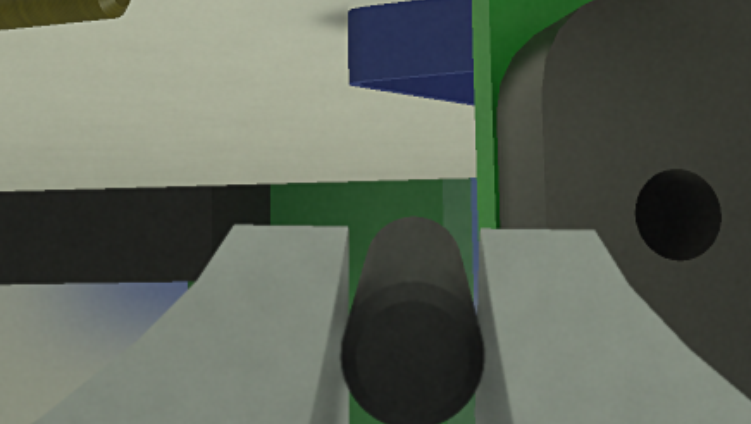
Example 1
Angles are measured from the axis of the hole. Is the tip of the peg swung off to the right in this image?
Yes.

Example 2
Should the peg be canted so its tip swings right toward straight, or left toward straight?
Left

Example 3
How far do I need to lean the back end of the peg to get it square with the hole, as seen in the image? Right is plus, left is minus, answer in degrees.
10°

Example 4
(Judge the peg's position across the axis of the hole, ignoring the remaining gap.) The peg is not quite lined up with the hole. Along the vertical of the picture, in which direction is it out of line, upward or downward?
Downward

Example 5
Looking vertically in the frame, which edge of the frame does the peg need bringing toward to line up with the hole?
The top edge

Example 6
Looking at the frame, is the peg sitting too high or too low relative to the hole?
Too low

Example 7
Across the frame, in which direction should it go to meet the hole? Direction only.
right

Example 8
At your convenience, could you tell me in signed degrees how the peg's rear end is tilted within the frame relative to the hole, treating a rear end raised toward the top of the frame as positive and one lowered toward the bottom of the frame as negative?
-7°

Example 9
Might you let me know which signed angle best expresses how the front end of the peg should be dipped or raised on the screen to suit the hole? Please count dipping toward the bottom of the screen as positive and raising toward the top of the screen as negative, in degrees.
+7°
